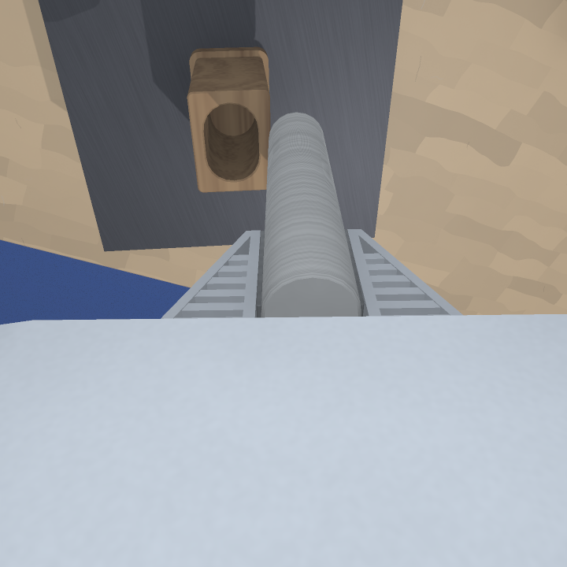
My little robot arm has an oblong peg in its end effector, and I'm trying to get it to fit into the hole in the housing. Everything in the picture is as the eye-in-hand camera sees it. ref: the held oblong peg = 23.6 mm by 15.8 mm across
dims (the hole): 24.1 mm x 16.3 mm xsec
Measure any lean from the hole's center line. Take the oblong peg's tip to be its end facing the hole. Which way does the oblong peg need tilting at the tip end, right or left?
Left
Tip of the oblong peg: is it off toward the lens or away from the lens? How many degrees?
Away from the lens, 2.0°
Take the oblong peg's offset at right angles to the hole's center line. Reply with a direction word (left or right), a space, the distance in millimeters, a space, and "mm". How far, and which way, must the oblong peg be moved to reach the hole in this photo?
left 18.5 mm
